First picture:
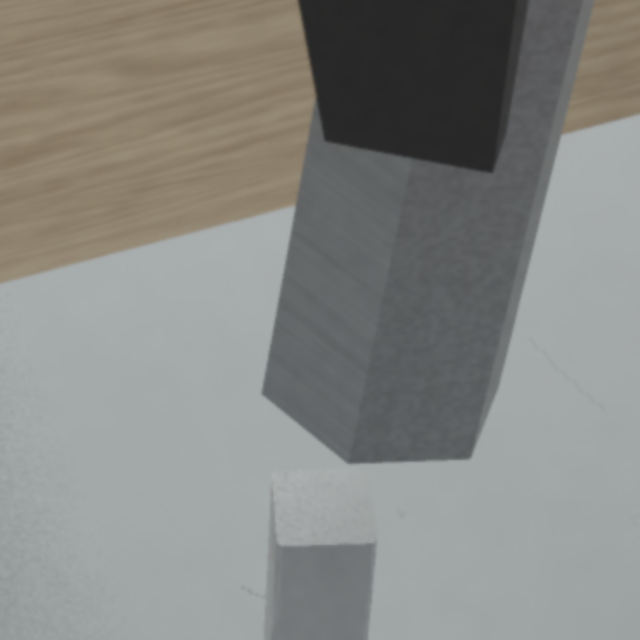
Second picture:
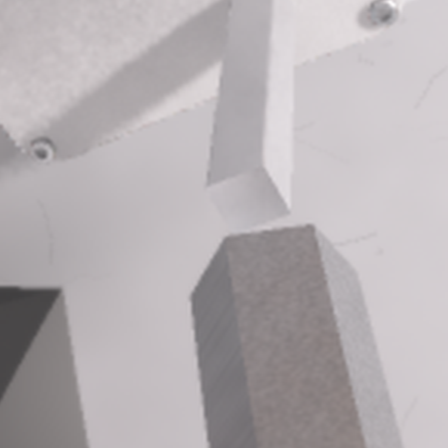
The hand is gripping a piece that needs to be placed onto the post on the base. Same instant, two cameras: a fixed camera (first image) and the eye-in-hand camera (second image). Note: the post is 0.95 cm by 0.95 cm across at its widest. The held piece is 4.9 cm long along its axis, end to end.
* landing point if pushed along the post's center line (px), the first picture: (372, 488)
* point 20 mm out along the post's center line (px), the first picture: (334, 357)
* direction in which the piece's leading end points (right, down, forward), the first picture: [-0.17, 0.83, 0.53]
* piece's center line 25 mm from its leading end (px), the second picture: (302, 429)

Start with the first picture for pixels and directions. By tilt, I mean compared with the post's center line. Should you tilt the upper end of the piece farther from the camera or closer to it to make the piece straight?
closer

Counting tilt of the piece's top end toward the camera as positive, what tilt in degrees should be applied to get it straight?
8°
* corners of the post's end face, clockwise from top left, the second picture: (203, 188), (263, 165), (292, 213), (233, 234)
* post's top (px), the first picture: (324, 506)
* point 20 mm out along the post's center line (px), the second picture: (241, 297)

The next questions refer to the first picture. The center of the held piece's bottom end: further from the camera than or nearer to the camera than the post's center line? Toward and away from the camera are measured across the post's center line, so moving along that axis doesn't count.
further
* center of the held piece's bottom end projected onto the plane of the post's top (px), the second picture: (275, 220)
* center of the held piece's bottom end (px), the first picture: (381, 392)
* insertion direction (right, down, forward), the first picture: [-0.06, 0.77, 0.64]
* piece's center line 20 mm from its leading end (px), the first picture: (419, 217)
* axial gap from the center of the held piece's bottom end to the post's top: 13.1 mm

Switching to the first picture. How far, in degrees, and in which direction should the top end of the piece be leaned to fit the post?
6° to the left
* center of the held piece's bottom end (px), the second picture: (273, 281)
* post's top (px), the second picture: (248, 201)
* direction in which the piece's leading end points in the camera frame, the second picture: [-0.22, -0.79, 0.57]

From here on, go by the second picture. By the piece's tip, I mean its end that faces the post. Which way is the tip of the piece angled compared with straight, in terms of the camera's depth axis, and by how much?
Toward the camera, 3°

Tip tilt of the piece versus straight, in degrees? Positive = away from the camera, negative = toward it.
-3°

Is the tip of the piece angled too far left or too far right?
Too far left

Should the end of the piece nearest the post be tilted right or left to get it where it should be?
right

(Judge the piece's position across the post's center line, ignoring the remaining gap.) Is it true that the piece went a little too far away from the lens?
Yes

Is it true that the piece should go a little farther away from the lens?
No
